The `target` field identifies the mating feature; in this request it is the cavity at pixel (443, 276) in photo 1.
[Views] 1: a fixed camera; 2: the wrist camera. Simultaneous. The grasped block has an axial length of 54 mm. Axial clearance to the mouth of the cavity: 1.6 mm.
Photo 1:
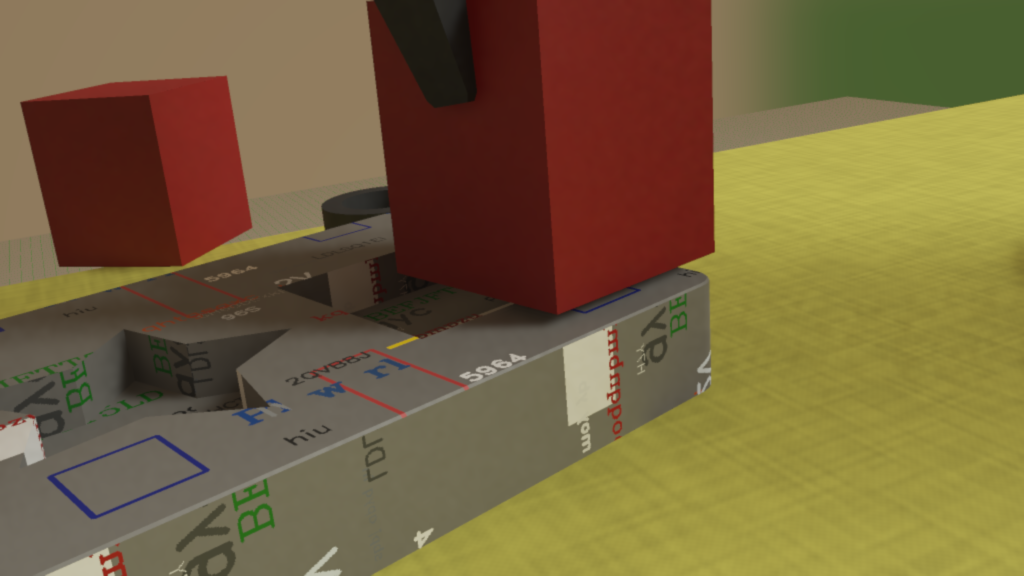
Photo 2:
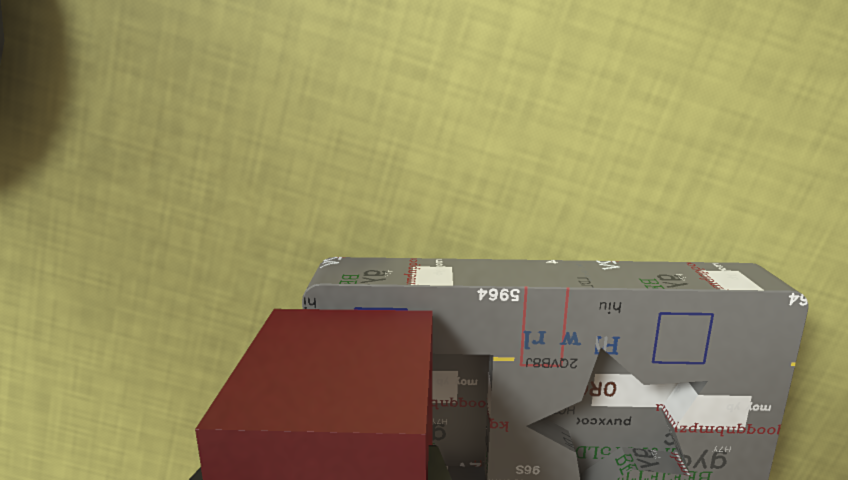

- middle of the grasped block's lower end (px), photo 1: (554, 262)
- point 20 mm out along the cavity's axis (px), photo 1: (432, 181)
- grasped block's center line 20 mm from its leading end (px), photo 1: (548, 165)
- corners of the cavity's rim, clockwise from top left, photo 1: (276, 287), (458, 232), (613, 265), (421, 339)
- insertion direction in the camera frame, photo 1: [0.08, 0.95, 0.31]
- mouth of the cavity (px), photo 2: (410, 423)
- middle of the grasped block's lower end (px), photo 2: (356, 378)
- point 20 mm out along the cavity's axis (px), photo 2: (406, 469)
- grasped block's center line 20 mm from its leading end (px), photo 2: (344, 421)
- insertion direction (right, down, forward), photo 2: [0.03, -0.30, 0.95]
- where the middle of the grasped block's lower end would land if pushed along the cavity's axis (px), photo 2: (356, 375)
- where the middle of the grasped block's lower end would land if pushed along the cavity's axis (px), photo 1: (555, 270)
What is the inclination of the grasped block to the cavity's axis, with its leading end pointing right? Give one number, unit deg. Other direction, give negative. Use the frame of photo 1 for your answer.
-0.3
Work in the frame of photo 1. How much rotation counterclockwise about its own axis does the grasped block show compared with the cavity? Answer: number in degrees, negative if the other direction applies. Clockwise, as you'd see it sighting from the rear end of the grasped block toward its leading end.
0.6
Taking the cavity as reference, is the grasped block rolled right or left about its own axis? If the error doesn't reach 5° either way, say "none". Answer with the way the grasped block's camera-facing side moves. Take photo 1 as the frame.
none
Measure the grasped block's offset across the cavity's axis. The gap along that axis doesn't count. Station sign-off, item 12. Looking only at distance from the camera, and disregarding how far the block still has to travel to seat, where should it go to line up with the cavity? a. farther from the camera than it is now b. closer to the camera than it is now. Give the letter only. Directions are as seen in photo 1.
a
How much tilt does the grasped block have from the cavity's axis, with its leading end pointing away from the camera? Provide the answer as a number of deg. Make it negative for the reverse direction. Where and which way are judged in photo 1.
-0.9
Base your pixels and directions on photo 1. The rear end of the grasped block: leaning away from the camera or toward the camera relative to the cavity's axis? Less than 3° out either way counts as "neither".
neither
